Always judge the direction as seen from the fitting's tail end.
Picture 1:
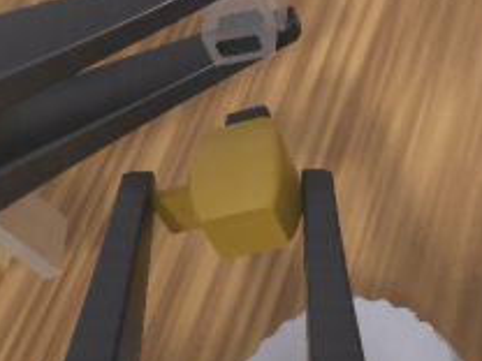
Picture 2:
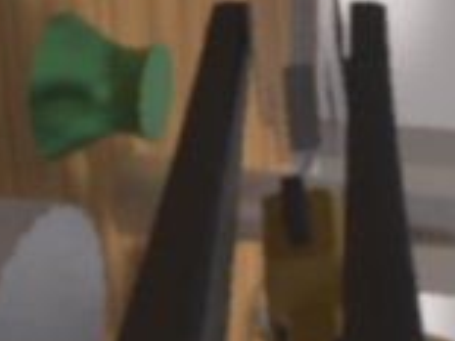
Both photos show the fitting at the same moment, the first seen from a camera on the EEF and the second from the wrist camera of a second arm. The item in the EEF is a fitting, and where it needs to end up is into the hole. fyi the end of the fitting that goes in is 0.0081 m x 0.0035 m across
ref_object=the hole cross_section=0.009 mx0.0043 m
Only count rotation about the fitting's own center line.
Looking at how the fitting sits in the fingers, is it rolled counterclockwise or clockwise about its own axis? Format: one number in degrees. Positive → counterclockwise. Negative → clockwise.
+18
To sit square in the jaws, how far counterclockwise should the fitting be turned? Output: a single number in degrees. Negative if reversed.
-18
